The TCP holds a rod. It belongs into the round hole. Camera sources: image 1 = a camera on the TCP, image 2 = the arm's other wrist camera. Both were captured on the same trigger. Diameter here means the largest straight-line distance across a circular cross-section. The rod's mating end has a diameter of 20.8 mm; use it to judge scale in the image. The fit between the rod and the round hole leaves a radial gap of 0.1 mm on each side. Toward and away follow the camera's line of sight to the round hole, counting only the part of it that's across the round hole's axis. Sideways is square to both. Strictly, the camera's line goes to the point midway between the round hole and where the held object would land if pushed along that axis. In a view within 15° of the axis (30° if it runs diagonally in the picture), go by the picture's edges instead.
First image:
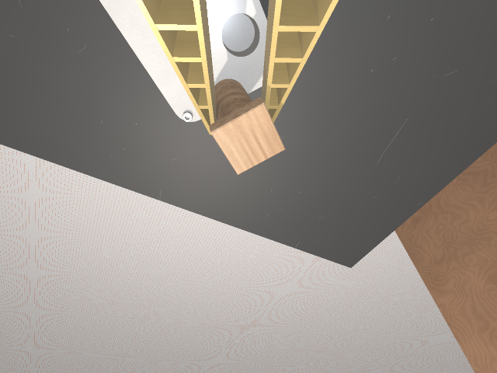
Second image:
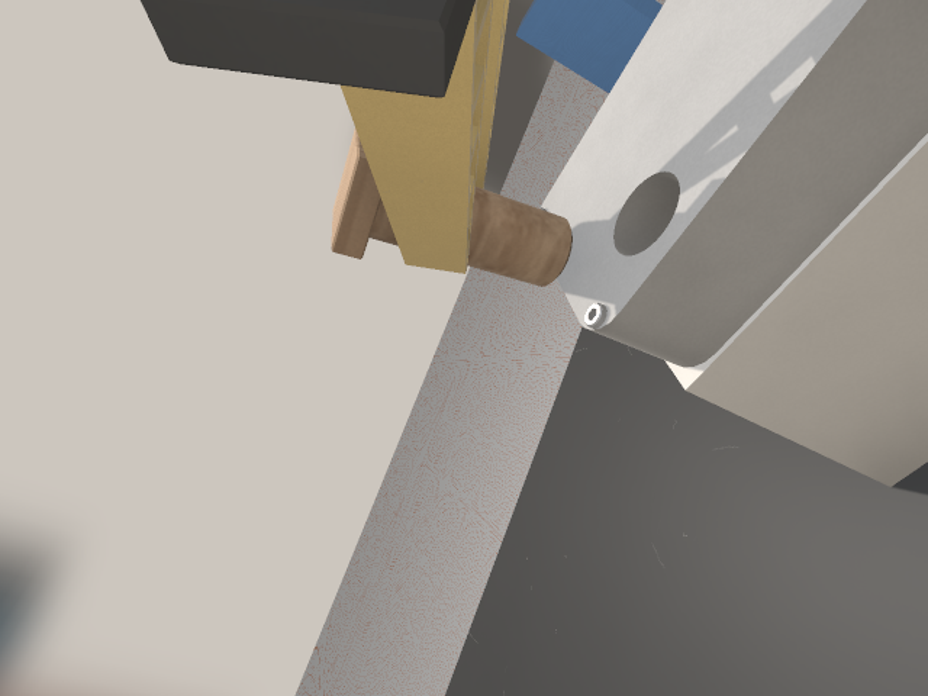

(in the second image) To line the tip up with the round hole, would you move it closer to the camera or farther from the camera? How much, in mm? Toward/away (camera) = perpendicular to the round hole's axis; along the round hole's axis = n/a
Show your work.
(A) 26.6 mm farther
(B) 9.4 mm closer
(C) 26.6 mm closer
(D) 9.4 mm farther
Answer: Tip at (554, 253), round hole at (644, 214)
Gap along the axis ≈ 3.2 mm
Pushed straight in, it lands at (563, 257)
Its miss has a component of 50.3 px farther from the camera
Scale that way ≈ 1.89 px/mm
Offset = 50.3 / 1.89 = 26.6 mm
=> C
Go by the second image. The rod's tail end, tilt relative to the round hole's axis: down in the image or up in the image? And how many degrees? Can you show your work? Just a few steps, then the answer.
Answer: Tip at (554, 253)
50 mm back along its center line: (389, 201)
If it were straight, that would be at (395, 180)
The difference has a component of 20.0 px down in the image
At about 3.98 px/mm, that's 20.0 / 3.98 = 5.0 mm
Its tail end leans asin(5.0 / 50) = 6° that way, so its tip points up in the image
=> 6° down
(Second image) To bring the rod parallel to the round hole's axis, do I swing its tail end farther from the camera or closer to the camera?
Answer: farther
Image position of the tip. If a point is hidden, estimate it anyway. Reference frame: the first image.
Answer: (228, 96)
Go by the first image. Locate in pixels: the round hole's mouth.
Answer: (240, 35)
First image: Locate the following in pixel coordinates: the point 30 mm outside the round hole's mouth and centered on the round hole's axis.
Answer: (246, 41)
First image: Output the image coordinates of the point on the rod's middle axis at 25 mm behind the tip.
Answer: (235, 110)
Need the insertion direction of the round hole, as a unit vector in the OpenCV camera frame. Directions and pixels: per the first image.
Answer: [-0.11, -0.54, 0.83]
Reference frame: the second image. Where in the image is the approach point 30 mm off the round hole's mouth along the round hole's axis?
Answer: (539, 158)
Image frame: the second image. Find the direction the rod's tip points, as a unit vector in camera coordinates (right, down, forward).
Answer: [0.91, 0.20, 0.37]
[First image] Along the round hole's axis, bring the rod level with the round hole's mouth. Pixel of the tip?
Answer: (227, 94)
